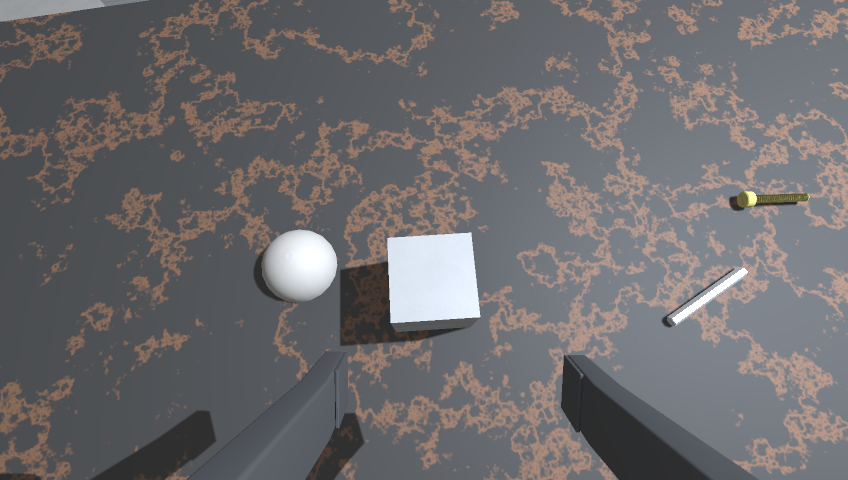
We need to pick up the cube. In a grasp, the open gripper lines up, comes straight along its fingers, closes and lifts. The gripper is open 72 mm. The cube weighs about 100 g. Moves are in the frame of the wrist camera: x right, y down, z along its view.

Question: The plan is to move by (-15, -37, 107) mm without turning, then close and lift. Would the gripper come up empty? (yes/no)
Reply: no

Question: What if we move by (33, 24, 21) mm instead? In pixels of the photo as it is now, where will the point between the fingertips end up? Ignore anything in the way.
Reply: (536, 421)

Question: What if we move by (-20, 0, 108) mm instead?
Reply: (408, 318)

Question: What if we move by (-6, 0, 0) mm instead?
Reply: (436, 379)
